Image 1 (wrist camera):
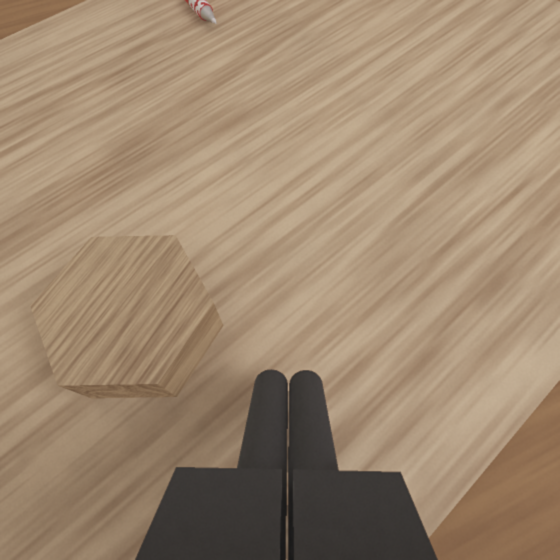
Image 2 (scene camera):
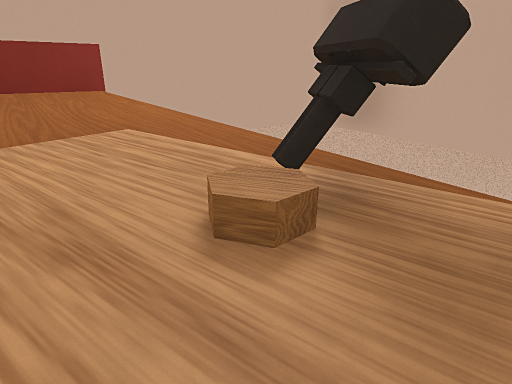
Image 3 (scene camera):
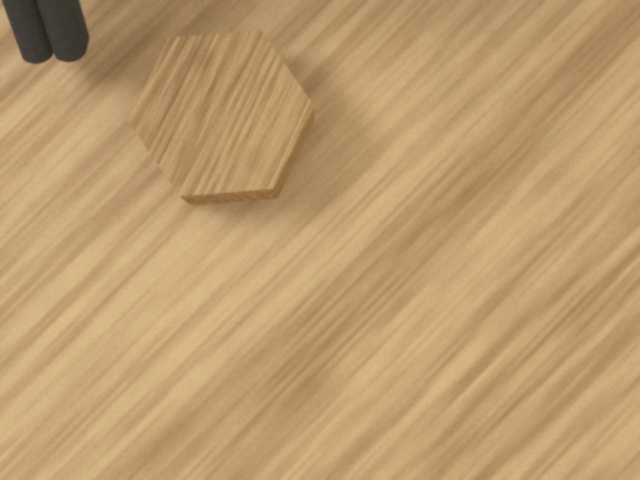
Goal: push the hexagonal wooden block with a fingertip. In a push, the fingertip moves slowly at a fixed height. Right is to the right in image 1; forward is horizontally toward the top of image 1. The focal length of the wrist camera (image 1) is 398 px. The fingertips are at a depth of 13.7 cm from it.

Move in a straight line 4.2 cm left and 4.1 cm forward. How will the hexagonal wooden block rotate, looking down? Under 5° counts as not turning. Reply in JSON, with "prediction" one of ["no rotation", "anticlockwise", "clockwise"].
{"prediction": "anticlockwise"}
